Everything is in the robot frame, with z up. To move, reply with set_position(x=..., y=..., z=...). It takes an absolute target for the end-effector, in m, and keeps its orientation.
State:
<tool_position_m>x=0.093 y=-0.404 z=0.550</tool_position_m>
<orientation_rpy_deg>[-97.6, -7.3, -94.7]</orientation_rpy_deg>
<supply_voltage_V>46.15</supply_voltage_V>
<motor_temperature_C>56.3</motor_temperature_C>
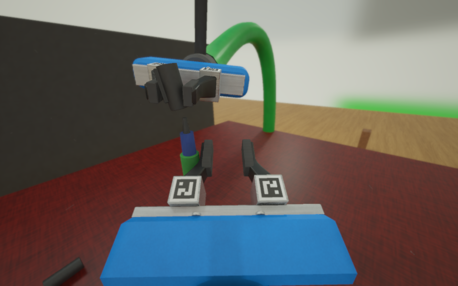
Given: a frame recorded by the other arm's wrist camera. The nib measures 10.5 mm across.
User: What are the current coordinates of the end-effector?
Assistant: x=0.093 y=-0.404 z=0.550

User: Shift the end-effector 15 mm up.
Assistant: set_position(x=0.093, y=-0.404, z=0.565)
